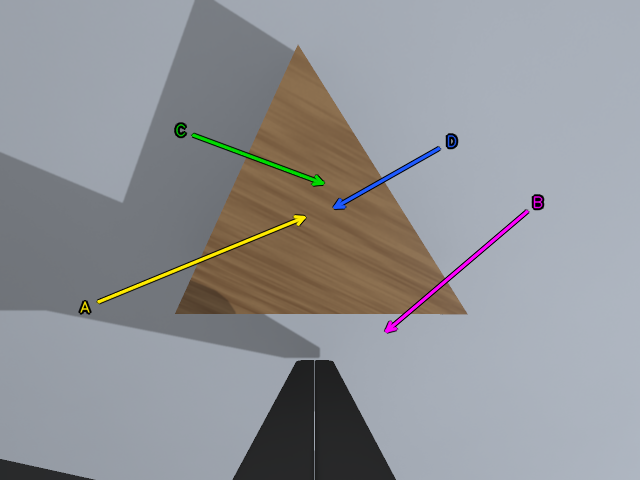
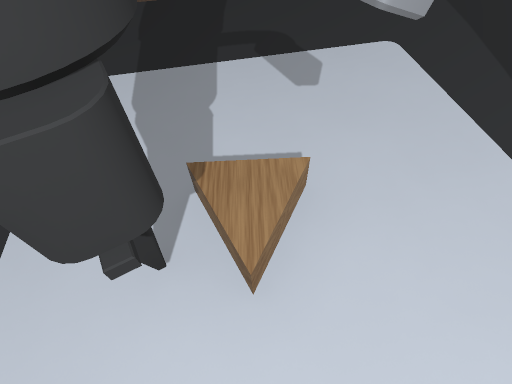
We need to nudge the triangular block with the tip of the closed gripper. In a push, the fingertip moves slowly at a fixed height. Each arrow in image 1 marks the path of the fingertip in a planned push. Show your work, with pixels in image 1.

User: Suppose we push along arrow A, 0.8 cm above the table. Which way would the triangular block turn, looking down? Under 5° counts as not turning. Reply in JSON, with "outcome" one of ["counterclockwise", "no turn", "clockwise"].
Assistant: Center of mass: (315, 222)
Path: (98, 301) to (304, 217)
Looking along the push, its line passes 0.1 cm left of the center of mass.
The fingertip meets that side 51° from head-on, so it slides along it, and the force ends up right of the center of mass.
That turns it counterclockwise.
Answer: {"outcome": "counterclockwise"}
